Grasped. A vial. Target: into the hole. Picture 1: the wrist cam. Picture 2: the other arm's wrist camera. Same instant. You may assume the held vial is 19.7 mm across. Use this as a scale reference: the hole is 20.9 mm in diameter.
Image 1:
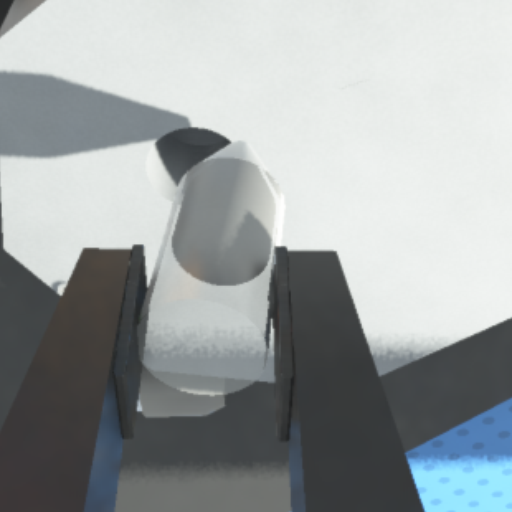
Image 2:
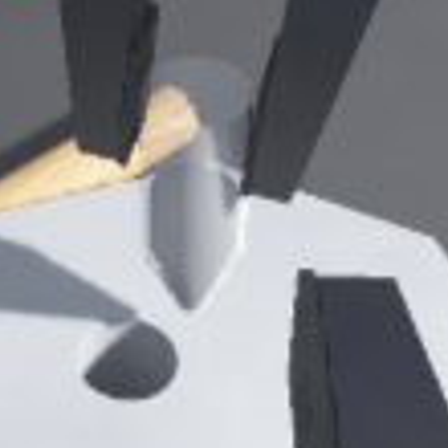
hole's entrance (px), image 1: (194, 168)
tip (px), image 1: (240, 151)
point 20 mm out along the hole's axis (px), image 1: (190, 228)
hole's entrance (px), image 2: (127, 358)
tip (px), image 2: (190, 306)
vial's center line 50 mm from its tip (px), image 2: (195, 110)
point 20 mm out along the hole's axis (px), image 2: (134, 295)
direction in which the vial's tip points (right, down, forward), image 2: [0.02, 0.71, 0.70]
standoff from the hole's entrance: 8.6 mm
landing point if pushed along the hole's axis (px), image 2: (185, 332)
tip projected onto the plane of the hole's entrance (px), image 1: (240, 127)

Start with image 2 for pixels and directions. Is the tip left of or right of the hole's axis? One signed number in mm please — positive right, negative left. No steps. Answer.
+11.0

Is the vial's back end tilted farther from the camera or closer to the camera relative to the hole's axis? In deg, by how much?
farther, 3 degrees

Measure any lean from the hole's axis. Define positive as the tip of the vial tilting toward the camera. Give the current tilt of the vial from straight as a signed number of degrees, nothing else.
3

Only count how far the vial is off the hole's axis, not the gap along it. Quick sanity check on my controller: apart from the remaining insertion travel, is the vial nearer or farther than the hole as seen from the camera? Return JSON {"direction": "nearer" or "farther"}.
{"direction": "farther"}

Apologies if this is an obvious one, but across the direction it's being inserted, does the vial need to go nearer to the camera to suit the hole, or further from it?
nearer

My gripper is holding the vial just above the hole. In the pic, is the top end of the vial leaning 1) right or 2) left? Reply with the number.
2

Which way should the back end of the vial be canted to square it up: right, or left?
It should be canted right.

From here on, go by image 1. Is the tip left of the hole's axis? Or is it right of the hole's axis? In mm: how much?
right, 9.1 mm
